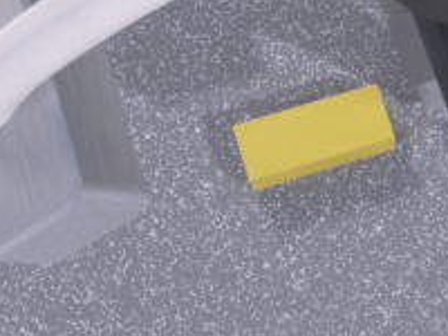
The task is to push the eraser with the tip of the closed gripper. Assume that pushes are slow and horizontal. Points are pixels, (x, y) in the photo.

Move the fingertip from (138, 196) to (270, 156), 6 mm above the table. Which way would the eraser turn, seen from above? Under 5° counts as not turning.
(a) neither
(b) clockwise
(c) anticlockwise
a
